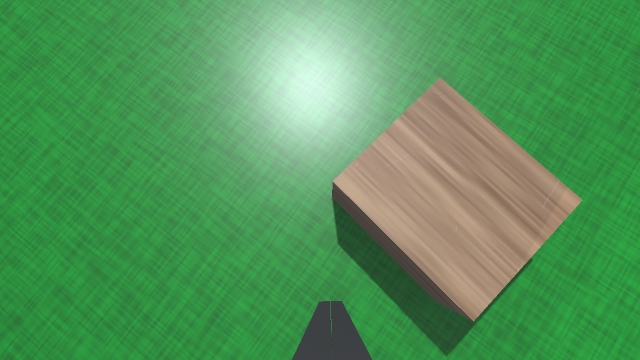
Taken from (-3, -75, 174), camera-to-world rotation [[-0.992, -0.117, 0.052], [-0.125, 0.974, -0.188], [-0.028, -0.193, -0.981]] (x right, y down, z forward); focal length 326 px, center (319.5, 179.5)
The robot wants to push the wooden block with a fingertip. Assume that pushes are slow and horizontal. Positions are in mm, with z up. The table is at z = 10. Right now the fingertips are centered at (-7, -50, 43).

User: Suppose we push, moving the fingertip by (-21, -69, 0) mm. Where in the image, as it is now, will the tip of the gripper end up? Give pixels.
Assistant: (400, 144)

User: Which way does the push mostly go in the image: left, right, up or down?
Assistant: up

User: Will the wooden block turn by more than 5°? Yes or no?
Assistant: Yes

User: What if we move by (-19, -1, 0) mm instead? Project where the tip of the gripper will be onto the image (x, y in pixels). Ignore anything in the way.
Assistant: (381, 314)

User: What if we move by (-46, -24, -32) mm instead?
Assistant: (432, 258)

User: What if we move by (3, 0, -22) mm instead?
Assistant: (323, 300)

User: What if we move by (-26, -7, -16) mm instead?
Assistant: (393, 294)

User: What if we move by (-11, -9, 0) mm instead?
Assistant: (362, 290)

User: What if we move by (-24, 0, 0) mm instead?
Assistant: (393, 320)
